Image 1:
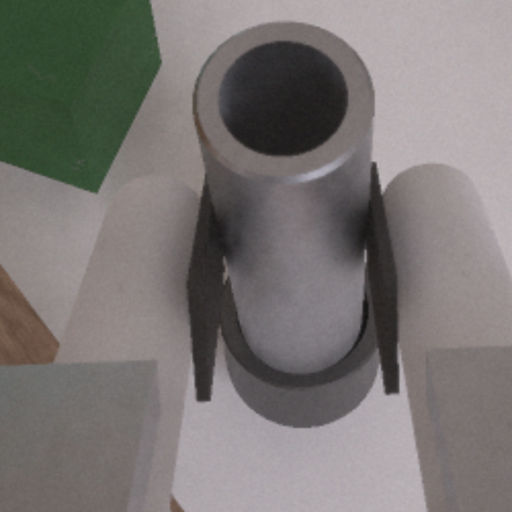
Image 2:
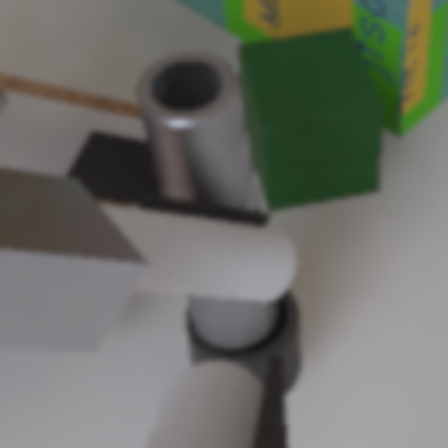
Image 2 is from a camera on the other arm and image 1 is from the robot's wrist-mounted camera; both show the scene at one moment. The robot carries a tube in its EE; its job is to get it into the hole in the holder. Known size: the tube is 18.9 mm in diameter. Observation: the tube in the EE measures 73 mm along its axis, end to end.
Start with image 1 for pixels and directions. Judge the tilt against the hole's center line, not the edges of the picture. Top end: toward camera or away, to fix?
away

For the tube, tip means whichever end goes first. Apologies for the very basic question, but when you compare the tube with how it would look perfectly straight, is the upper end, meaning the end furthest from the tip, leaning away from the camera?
No

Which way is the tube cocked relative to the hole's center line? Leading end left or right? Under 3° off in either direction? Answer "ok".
ok

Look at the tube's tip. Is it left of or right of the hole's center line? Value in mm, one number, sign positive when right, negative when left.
-0.3

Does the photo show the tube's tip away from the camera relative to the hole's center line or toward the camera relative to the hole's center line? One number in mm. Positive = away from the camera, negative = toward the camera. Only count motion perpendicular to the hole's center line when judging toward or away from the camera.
-1.8
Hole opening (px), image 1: (302, 309)
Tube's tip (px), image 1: (300, 314)
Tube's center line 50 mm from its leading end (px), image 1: (290, 186)
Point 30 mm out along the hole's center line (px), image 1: (301, 227)
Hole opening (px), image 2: (242, 316)
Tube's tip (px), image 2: (234, 313)
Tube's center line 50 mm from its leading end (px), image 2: (204, 168)
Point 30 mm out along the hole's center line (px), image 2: (235, 233)
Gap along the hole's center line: 2.4 mm
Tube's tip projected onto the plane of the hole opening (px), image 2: (235, 319)
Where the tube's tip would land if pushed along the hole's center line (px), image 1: (300, 319)
